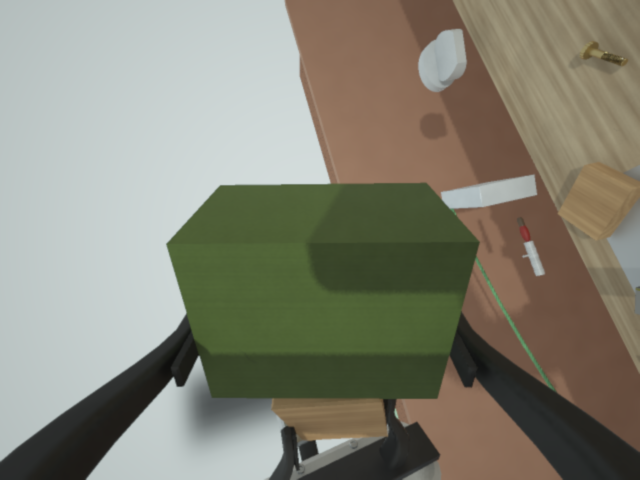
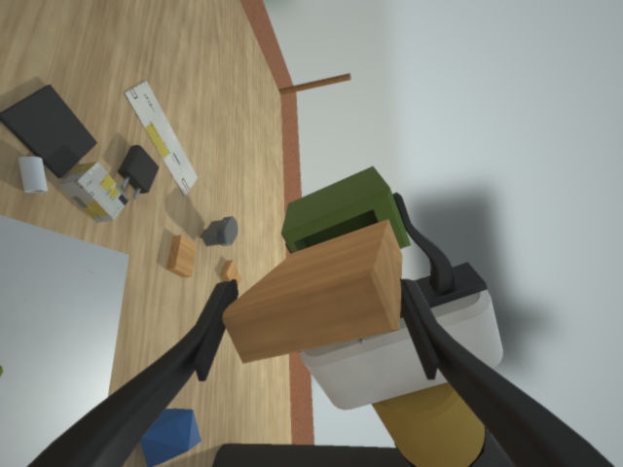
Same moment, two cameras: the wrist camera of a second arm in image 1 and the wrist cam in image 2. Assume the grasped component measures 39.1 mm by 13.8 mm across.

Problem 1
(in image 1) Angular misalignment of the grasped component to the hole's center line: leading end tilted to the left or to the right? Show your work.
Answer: Leading end at [324, 384]
50 mm back along its center line: [344, 421]
If it were straight, that would be at [325, 457]
The difference has a component of 19.5 px to the right
At about 2.18 px/mm, that's 19.5 / 2.18 = 8.9 mm
Its tail end leans asin(8.9 / 50) = 10° that way, so its leading end points to the left
=> Left

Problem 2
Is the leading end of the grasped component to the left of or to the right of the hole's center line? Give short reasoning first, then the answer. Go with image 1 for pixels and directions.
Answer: Leading end at [324, 384], hole at [334, 344]
Gap along the axis ≈ 27.9 mm
Pushed straight in, it lands at [323, 327]
Its miss has a component of 11.0 px to the left
Scale that way ≈ 3.25 px/mm
Offset = 11.0 / 3.25 = 3.4 mm
=> Left

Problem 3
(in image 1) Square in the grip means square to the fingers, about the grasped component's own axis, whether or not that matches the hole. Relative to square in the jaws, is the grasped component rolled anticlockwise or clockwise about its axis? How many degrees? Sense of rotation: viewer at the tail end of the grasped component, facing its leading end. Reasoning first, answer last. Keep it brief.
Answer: Across its leading end, its midline runs from [274, 388] to [375, 380]
Square in the fingers, that would run from [276, 409] to [369, 360]
So it's rolled about 23° anticlockwise
=> Anticlockwise, 23°

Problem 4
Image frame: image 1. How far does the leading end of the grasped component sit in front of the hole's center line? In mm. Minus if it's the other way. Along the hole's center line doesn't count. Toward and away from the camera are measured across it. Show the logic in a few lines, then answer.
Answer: Leading end at [324, 384], hole at [334, 344]
Gap along the axis ≈ 27.9 mm
Pushed straight in, it lands at [323, 327]
Its miss has a component of 17.2 px away from the viewer
Scale that way ≈ 2.46 px/mm
Offset = 17.2 / 2.46 = 7.0 mm
=> -7.0

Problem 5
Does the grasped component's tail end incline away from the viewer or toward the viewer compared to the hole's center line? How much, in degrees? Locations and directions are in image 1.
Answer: Away, 17°

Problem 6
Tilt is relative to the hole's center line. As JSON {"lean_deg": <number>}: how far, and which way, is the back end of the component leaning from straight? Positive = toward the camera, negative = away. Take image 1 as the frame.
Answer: {"lean_deg": -17}

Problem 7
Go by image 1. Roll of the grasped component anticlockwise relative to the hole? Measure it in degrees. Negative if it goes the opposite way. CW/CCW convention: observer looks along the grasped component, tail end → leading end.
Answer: 1
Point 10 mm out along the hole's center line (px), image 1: [334, 367]
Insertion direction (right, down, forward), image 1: [-0.02, -0.87, -0.48]
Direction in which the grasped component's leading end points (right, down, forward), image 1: [-0.20, -0.68, -0.70]
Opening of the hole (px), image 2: [338, 239]
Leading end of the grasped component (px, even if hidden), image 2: [344, 253]
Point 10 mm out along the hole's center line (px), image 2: [340, 249]
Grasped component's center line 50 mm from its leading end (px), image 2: [300, 321]
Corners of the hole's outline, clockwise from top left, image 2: [293, 242], [373, 209], [384, 236], [306, 266]
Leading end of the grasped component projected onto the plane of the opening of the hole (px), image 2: [339, 223]

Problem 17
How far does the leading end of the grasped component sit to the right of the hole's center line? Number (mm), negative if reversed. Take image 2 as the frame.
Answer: 1.5
